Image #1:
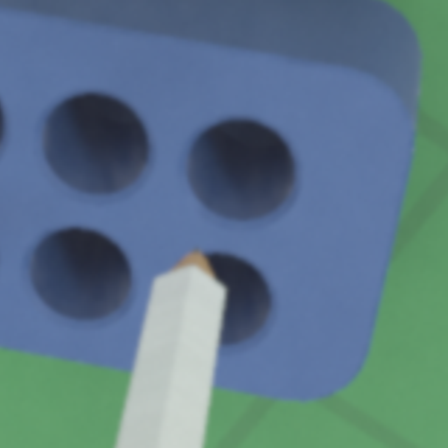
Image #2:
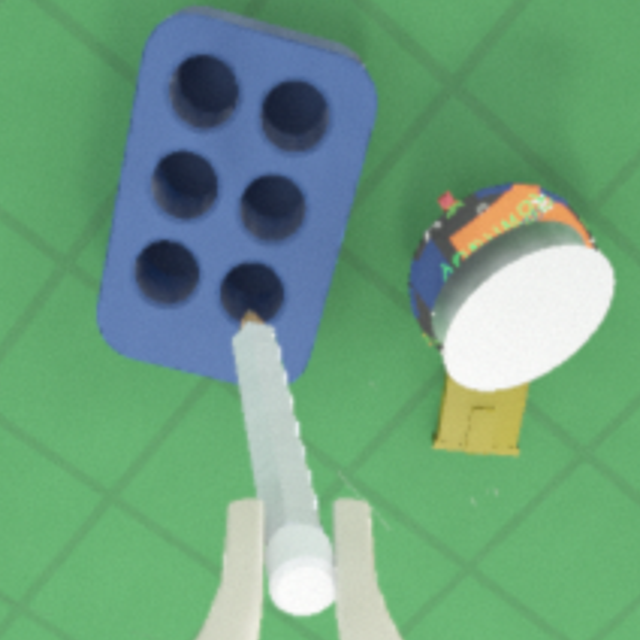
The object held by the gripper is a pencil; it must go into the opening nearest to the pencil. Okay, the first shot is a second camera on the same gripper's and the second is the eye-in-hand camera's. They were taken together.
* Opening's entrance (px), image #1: (239, 173)
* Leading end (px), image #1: (196, 251)
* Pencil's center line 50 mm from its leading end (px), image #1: (163, 430)
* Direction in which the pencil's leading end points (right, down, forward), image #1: [0.11, -0.51, 0.85]
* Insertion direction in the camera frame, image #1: [0.17, -0.60, 0.78]
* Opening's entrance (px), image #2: (251, 294)
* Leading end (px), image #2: (249, 312)
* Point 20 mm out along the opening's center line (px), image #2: (249, 322)
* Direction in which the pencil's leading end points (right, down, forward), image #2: [-0.11, -0.52, 0.85]
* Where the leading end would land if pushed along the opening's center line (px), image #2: (252, 282)
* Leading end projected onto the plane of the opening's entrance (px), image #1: (218, 174)
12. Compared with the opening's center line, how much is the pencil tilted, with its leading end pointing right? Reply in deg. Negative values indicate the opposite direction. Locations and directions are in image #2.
-6
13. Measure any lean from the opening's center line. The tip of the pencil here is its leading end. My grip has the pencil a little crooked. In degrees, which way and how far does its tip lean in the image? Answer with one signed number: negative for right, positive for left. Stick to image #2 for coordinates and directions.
6°
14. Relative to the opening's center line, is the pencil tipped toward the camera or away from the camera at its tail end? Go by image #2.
Away
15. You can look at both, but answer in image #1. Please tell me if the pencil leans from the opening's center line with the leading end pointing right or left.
Left
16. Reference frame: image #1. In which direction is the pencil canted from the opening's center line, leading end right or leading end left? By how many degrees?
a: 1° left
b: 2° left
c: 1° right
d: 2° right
b
